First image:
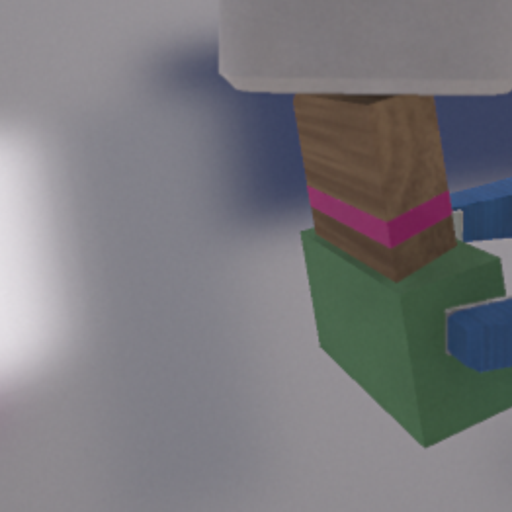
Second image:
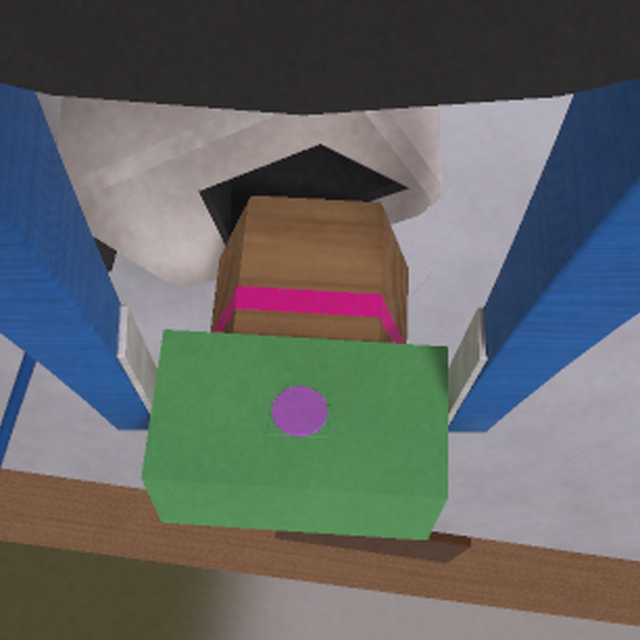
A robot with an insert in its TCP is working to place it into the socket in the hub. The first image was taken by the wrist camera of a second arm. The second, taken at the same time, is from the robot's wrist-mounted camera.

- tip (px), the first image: (363, 90)
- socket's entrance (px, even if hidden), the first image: (388, 65)
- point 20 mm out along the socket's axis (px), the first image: (387, 186)
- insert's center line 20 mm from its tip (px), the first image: (382, 206)
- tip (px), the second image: (315, 228)
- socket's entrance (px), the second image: (286, 196)
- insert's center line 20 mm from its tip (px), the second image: (307, 333)
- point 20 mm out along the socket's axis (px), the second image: (284, 310)
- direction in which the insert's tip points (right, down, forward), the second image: [0.07, -0.93, 0.36]
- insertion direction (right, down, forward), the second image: [0.01, -0.98, 0.22]
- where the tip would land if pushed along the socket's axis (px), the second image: (315, 203)
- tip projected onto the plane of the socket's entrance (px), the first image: (363, 63)

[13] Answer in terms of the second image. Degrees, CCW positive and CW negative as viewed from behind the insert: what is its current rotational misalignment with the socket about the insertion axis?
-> -31°

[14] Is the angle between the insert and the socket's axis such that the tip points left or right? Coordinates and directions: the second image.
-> right

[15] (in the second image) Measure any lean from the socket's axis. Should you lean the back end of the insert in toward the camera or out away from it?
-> away

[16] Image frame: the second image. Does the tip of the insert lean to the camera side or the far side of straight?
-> It leans to the far side, by 9°.

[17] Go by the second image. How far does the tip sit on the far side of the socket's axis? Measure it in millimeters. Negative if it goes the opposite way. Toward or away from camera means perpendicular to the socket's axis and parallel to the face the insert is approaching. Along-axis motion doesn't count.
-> 2

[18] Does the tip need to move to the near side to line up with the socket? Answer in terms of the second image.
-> yes

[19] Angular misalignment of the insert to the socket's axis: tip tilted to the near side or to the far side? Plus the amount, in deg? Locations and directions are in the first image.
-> near side, 1 degree

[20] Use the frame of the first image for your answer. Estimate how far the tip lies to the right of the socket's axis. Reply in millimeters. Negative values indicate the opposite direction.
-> -4
